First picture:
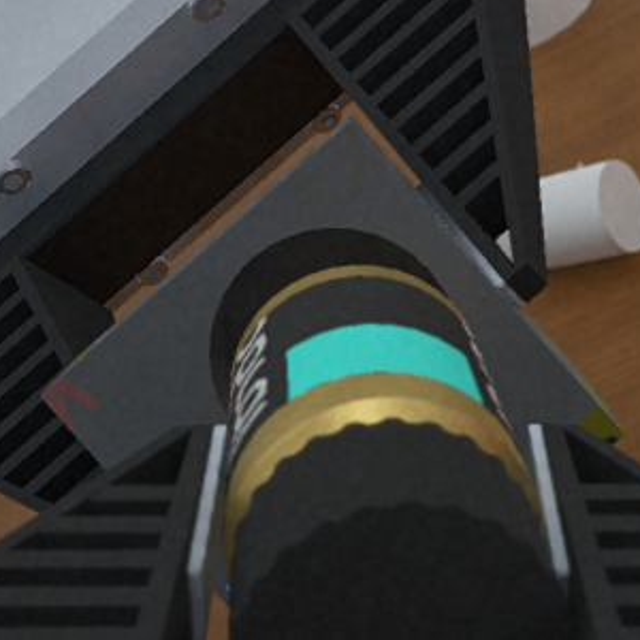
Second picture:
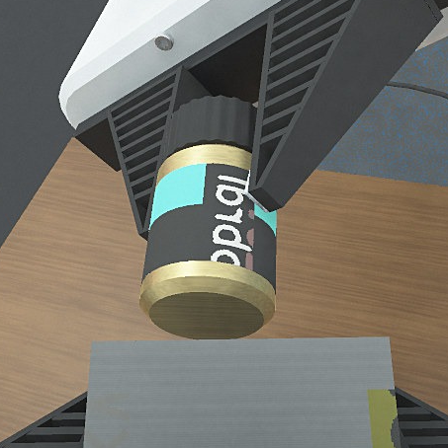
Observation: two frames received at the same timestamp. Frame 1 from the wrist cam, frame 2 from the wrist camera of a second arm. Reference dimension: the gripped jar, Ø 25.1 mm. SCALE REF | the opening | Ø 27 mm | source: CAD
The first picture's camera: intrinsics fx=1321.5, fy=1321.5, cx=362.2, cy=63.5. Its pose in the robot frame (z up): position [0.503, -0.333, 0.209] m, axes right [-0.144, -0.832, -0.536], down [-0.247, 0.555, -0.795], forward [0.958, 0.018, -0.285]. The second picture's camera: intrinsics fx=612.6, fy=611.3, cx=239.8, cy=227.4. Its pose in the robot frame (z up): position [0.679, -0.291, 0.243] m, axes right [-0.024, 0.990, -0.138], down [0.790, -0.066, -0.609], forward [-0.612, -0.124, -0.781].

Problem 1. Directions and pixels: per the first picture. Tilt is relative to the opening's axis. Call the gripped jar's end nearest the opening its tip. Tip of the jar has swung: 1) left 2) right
1
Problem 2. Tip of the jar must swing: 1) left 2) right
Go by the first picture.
2
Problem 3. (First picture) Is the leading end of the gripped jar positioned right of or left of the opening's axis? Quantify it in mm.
2.3 mm right
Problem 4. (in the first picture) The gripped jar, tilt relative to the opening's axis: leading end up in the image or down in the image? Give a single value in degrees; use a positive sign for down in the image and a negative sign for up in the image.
-11
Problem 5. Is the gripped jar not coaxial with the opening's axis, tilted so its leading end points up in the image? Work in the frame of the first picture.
Yes
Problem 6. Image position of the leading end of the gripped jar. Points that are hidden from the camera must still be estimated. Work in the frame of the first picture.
(355, 375)
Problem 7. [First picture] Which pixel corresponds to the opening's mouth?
(334, 353)
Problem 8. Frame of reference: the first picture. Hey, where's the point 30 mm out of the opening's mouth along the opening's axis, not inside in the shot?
(324, 437)
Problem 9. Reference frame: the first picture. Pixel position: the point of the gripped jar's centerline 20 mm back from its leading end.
(372, 475)
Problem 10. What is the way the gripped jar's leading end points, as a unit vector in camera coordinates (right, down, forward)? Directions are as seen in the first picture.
[-0.08, -0.20, 0.98]
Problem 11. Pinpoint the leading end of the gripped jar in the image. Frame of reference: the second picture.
(206, 318)
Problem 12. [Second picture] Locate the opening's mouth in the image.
(214, 359)
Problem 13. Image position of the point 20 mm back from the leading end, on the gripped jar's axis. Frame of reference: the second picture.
(213, 227)
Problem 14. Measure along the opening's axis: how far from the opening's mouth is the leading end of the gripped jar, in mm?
7.9 mm
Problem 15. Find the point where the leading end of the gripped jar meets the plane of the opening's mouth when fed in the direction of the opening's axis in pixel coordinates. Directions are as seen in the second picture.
(206, 361)
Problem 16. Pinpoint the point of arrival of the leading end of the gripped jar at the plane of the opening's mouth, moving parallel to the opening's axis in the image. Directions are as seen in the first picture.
(356, 357)
